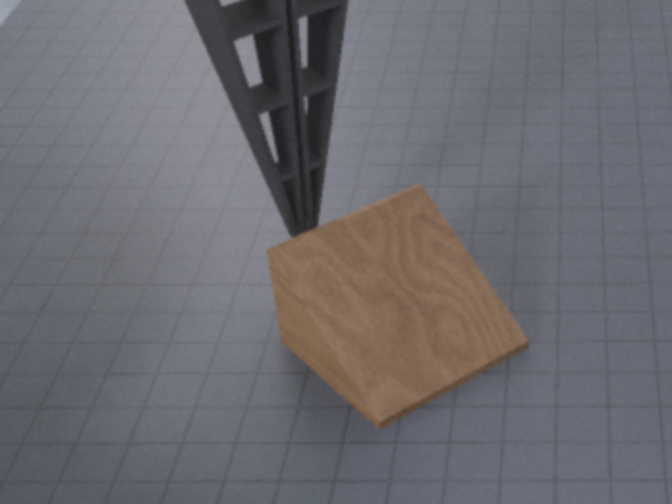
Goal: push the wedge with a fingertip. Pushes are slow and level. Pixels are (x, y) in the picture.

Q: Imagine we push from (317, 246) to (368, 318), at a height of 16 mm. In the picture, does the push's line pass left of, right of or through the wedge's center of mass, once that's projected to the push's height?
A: Left of it

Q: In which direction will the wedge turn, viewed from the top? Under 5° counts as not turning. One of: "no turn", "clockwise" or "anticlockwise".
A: anticlockwise
